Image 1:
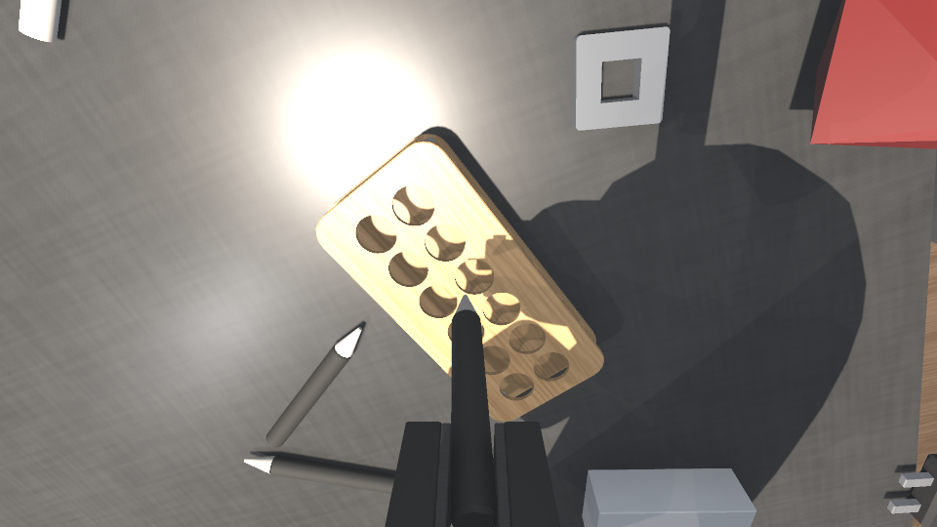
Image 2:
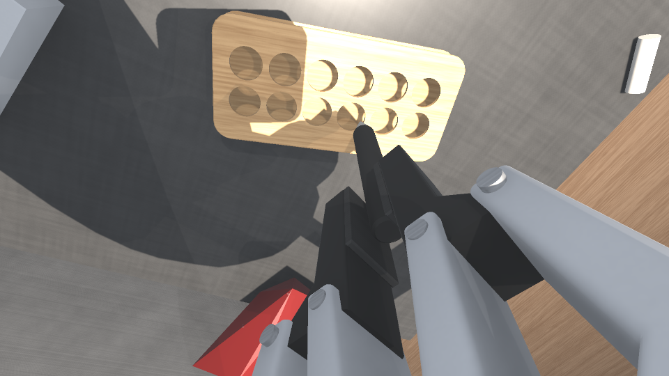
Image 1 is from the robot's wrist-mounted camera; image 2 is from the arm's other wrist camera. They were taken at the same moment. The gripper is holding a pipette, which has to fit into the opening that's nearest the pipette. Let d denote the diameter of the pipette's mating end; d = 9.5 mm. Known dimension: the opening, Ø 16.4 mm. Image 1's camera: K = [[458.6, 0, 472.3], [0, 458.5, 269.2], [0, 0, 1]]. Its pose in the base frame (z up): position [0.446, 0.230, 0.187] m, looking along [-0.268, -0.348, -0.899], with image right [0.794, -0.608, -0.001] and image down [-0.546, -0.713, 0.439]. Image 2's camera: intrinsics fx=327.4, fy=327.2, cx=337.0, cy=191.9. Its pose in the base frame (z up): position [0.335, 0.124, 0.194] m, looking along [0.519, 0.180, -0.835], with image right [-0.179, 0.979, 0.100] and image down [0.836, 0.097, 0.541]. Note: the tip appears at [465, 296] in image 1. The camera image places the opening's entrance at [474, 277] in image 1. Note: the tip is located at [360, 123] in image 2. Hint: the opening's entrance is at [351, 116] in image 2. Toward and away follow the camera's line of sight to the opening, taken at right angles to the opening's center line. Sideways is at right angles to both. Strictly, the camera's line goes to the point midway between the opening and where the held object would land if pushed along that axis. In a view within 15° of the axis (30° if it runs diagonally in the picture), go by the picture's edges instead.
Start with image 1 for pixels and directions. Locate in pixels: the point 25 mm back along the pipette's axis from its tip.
[466, 337]
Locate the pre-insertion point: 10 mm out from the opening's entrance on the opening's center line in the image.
[474, 288]
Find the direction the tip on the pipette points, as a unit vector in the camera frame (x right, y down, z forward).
[-0.04, -0.49, 0.87]
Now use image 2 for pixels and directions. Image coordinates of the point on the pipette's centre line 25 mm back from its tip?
[365, 142]
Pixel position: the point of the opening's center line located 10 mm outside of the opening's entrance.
[353, 123]
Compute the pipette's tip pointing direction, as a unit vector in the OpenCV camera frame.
[-0.03, -0.53, 0.85]
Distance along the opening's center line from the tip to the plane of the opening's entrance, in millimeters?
16 mm
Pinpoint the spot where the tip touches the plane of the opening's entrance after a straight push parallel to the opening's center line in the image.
[356, 112]
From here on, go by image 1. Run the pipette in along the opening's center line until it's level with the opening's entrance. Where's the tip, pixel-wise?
[465, 277]
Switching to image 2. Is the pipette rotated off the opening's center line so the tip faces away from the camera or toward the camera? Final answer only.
Away
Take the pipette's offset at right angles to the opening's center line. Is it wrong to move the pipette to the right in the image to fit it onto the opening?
Yes
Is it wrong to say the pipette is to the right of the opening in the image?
No
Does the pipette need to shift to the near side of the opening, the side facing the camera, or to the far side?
far
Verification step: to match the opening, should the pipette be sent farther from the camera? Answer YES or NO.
YES
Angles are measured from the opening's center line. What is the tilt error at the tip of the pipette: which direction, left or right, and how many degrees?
Right, 3°
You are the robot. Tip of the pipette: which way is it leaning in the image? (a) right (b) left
a
